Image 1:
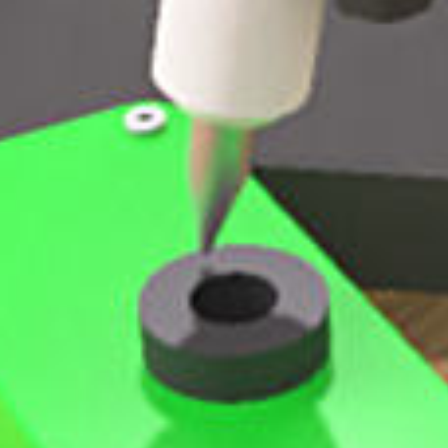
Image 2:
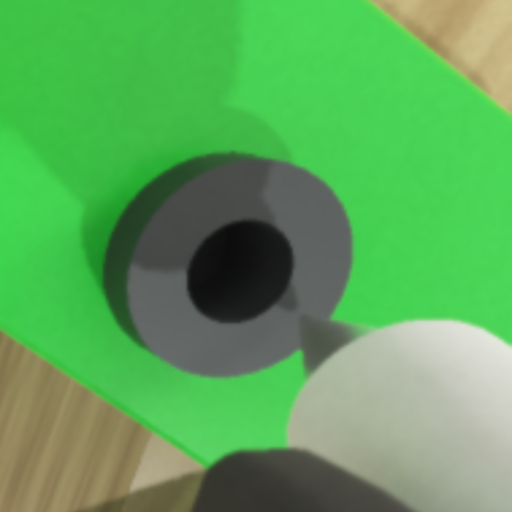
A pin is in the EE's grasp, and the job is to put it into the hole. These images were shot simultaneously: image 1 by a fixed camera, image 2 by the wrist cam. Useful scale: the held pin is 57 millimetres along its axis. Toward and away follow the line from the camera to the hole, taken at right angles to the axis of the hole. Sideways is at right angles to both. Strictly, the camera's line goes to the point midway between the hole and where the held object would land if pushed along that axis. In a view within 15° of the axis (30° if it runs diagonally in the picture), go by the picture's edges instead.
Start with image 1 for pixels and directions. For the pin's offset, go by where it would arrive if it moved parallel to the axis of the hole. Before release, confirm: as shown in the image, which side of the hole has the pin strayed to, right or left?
Left
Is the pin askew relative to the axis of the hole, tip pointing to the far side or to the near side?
near side
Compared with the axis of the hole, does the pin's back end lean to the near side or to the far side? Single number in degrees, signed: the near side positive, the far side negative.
-2
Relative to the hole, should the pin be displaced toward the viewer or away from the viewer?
Toward the viewer
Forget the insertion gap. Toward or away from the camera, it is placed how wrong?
Too far away from the camera
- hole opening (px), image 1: x=233, y=298
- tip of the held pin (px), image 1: x=204, y=252
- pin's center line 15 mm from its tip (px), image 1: x=226, y=108
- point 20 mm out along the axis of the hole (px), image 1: x=221, y=105
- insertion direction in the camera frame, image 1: [0.02, 0.82, 0.57]
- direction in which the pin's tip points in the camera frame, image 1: [-0.16, 0.84, 0.52]
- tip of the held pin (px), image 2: x=304, y=319
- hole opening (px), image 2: x=239, y=272
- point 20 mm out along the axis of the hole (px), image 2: x=396, y=335
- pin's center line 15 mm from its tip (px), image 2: x=385, y=400
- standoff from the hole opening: 1.2 mm
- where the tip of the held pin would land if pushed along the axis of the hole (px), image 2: x=297, y=315
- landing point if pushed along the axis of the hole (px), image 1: x=205, y=263
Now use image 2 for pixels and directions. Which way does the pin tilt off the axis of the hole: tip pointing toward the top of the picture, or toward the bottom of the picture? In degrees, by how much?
10° up
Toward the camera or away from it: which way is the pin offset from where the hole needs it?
Away
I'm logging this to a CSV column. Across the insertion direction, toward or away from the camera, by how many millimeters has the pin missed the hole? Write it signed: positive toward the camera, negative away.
-6.0
